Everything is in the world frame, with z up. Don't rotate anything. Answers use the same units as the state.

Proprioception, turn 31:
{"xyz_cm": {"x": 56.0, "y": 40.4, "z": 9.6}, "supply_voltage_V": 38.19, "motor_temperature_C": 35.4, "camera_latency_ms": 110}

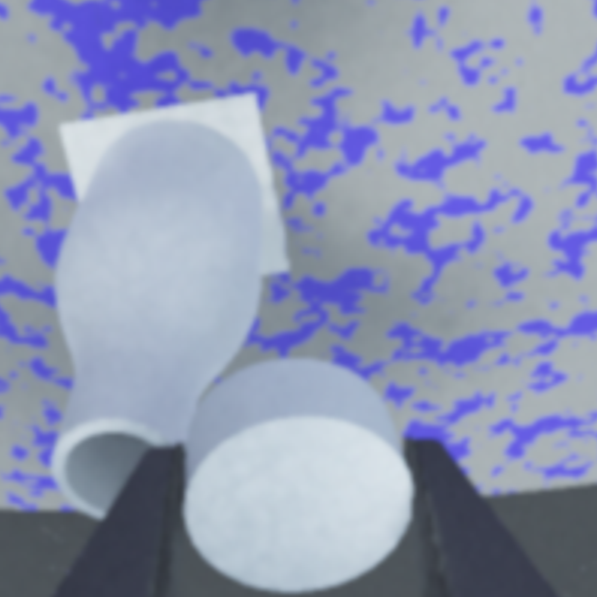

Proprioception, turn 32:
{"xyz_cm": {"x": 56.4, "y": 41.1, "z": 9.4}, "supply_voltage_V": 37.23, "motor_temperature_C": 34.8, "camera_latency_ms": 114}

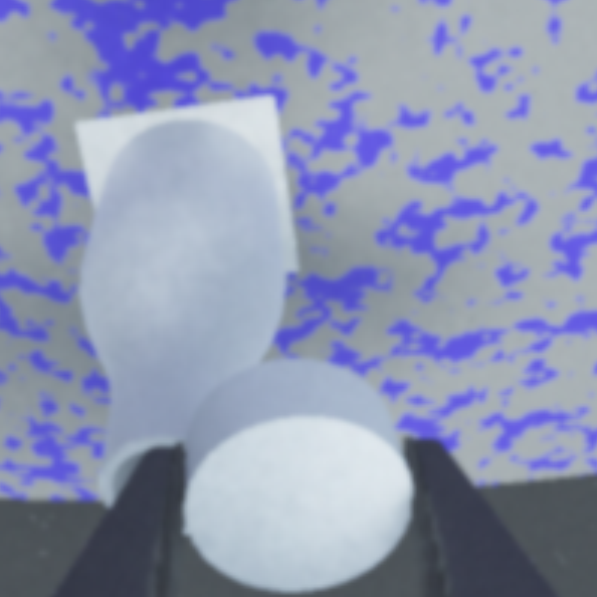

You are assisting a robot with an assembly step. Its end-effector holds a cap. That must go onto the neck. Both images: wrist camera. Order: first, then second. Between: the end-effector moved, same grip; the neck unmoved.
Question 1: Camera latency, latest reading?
114 ms
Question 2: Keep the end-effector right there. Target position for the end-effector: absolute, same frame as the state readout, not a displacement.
{"x": 56.4, "y": 41.1, "z": 9.4}
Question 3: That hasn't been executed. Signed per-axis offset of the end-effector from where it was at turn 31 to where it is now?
{"x": 0.4, "y": 0.7, "z": -0.2}
